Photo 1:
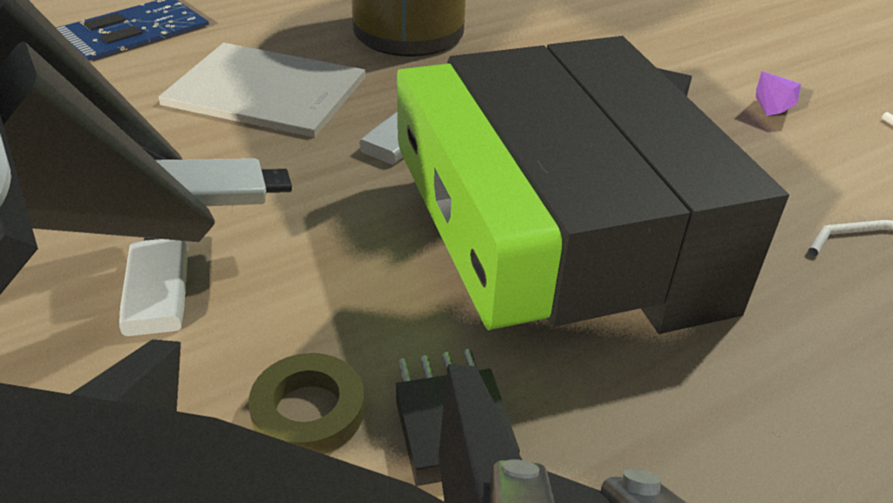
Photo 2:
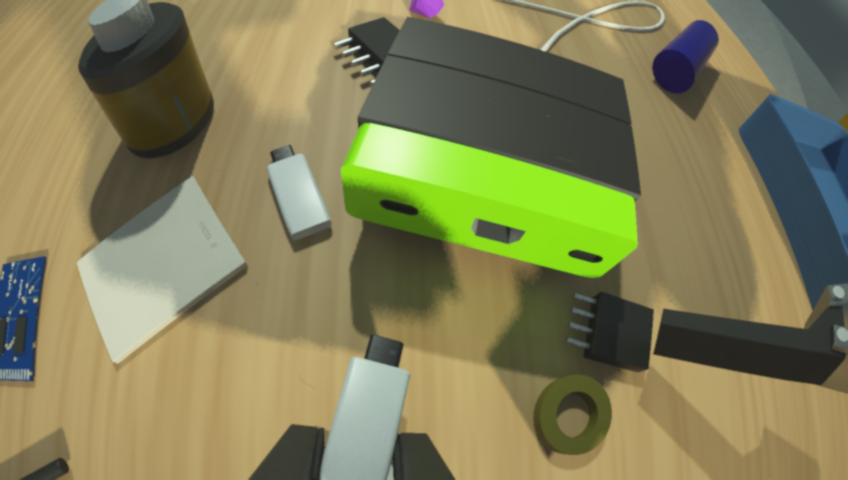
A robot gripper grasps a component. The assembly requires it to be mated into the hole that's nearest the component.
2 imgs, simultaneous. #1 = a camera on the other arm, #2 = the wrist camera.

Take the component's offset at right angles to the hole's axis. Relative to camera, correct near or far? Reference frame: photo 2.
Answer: Near
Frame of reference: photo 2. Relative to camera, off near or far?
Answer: Far
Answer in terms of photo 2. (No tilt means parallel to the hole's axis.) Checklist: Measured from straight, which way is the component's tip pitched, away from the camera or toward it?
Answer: The tip is pitched 9° away from the camera.
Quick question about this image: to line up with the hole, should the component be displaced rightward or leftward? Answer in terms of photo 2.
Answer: It should be displaced leftward.
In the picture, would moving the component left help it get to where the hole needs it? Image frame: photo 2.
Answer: Yes
